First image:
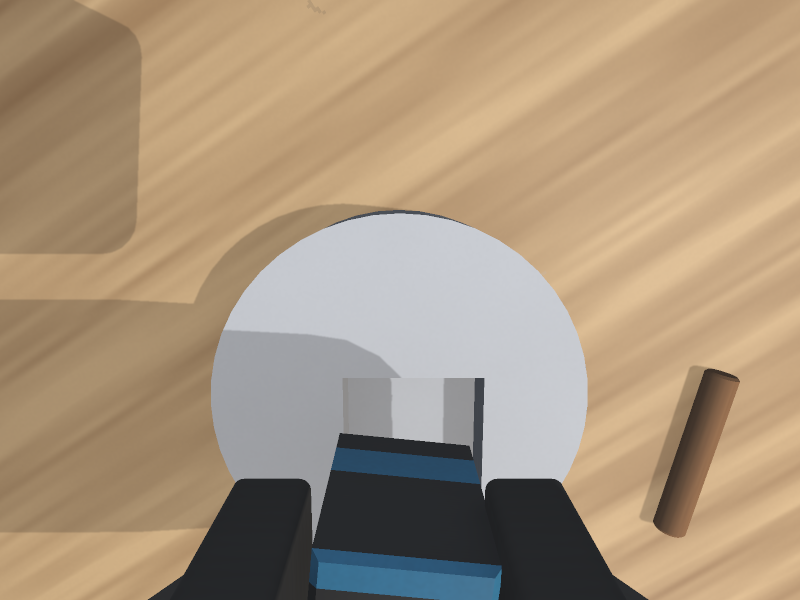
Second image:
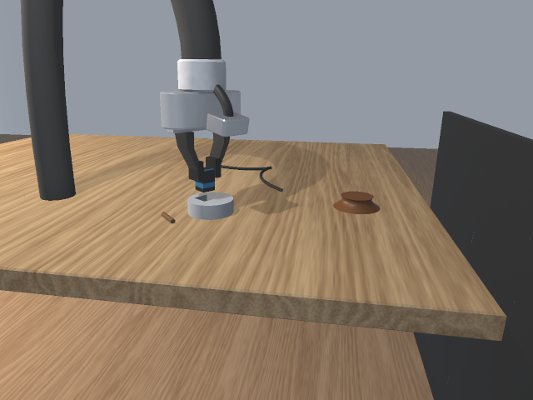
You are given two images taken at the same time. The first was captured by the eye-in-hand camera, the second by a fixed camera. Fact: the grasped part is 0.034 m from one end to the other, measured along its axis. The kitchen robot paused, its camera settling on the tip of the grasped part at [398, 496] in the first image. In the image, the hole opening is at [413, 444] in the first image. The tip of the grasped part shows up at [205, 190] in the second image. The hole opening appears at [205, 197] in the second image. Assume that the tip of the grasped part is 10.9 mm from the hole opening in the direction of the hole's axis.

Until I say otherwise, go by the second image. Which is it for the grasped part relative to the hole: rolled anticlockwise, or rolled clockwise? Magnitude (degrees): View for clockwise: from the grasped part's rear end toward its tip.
clockwise, 6 degrees
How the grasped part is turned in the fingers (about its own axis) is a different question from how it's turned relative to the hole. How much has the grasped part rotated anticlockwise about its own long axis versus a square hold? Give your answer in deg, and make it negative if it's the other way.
-6
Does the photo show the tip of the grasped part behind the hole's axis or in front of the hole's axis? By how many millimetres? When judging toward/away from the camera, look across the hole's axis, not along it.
behind, 5.4 mm
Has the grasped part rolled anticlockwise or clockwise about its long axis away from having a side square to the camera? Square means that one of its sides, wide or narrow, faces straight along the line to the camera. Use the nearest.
anticlockwise
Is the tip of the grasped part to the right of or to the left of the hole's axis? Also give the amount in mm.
left, 0.6 mm
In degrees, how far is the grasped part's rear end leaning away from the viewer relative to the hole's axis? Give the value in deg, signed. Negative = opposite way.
0
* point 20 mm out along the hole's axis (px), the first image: [417, 498]
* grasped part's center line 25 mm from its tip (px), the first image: [398, 593]
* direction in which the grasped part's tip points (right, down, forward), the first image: [0.00, -0.18, 0.98]
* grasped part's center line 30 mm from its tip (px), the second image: [204, 171]
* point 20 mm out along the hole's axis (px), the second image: [205, 185]
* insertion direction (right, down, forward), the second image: [-0.01, 0.95, 0.30]
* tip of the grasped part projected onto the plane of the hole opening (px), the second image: [205, 196]
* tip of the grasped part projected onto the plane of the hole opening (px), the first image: [397, 467]
